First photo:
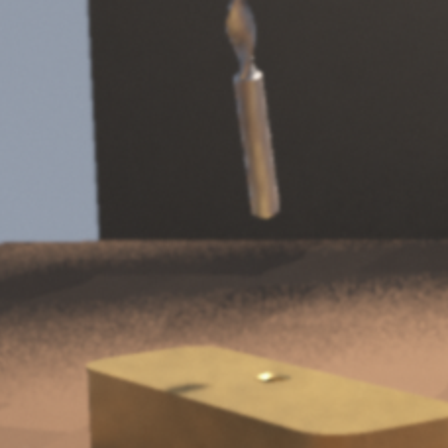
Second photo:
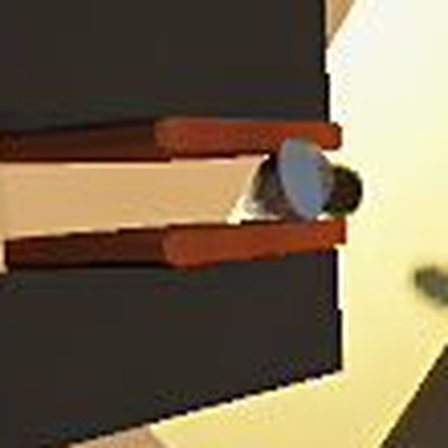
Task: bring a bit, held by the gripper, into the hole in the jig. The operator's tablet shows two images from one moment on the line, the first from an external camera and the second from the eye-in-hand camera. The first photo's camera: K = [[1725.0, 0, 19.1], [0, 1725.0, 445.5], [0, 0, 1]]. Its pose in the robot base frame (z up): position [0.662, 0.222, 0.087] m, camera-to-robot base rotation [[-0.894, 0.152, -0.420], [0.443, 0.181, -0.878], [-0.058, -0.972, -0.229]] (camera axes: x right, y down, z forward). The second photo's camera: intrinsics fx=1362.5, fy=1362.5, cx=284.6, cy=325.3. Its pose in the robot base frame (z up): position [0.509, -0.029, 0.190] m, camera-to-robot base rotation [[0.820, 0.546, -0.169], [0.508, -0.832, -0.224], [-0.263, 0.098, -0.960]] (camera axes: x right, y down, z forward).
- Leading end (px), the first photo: (266, 212)
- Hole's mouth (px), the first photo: (272, 378)
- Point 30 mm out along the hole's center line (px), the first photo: (268, 222)
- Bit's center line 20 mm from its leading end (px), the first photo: (252, 112)
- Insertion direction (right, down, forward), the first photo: [0.06, 0.97, 0.23]
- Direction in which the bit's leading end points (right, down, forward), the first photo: [0.19, 0.85, 0.49]
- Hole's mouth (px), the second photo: (337, 191)
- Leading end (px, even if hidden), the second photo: (265, 198)
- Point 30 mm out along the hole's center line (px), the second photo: (273, 193)
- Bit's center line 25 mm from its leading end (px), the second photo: (275, 193)
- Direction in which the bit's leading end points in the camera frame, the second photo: [-0.05, -0.07, 1.00]
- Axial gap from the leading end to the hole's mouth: 31.7 mm
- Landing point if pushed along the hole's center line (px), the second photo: (334, 196)
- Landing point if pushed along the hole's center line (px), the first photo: (270, 377)
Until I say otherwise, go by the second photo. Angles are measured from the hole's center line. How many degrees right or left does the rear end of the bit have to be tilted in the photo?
18.0° left.
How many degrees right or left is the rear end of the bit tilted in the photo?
18.0° right.
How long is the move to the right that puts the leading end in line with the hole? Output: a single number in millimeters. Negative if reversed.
0.3
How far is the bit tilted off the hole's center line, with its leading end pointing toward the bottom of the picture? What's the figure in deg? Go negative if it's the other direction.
1.6
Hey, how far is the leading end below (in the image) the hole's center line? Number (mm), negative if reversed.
0.6
